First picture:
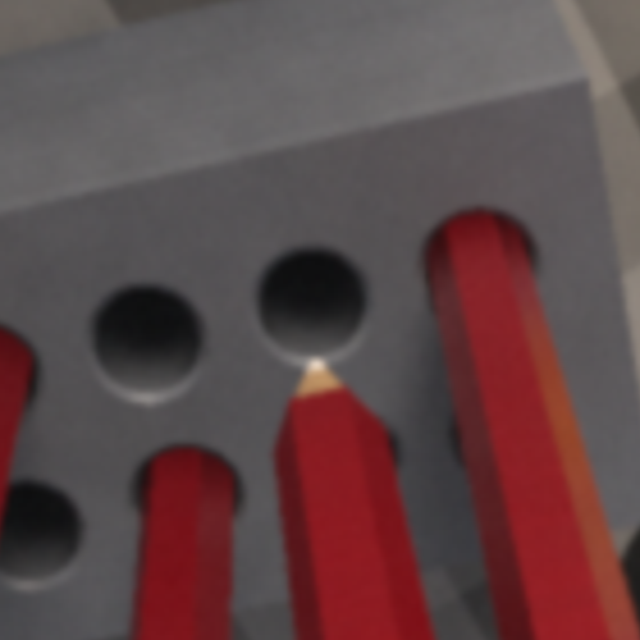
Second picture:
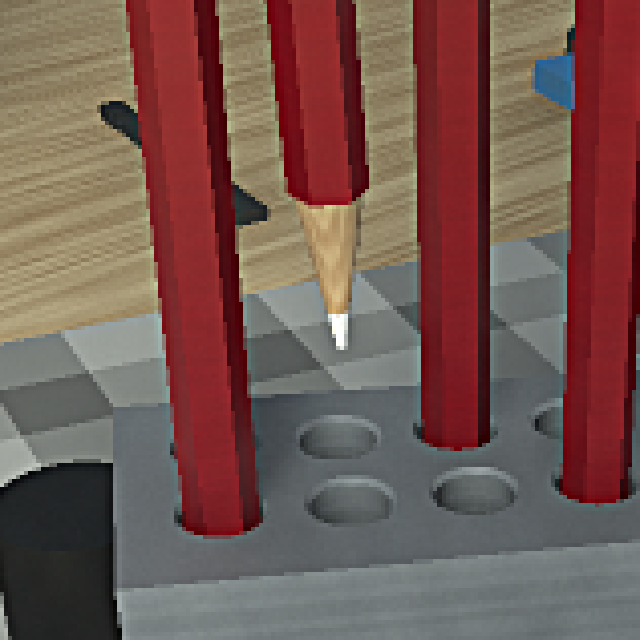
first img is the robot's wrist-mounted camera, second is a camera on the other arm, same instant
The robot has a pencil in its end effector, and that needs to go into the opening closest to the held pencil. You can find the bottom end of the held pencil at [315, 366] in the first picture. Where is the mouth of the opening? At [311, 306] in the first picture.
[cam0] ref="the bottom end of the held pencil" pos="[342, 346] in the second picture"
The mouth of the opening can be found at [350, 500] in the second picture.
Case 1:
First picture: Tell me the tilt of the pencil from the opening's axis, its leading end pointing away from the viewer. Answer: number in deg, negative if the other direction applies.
1.5

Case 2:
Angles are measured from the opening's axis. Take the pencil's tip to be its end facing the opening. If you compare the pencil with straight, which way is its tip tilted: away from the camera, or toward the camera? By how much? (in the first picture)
Away from the camera, 1.5 degrees

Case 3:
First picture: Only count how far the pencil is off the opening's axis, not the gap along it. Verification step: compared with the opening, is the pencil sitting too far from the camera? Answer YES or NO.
NO

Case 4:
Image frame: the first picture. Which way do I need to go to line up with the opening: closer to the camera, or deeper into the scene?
Deeper into the scene.

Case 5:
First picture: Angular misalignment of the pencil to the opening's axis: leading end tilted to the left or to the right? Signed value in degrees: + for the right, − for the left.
-1.8

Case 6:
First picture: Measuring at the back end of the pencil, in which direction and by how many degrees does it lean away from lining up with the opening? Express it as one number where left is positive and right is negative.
-1.8°
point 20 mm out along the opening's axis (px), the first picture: [317, 383]
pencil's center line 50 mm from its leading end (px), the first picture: [356, 597]
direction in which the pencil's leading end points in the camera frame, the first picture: [-0.05, -0.49, 0.87]
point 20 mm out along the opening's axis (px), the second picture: [342, 346]
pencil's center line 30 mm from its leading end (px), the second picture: [317, 78]
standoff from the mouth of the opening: 20.8 mm
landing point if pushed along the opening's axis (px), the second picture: [350, 508]
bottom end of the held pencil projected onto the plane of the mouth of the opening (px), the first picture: [310, 287]
